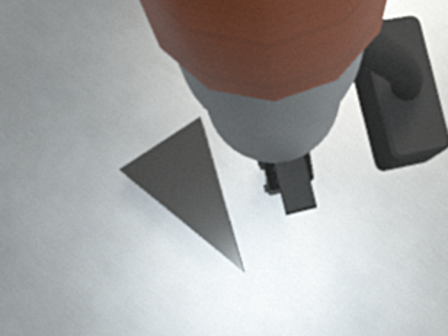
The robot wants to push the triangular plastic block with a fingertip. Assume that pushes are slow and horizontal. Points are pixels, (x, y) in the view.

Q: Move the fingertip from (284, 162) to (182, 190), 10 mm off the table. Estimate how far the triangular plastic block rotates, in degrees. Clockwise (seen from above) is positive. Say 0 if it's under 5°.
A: 0
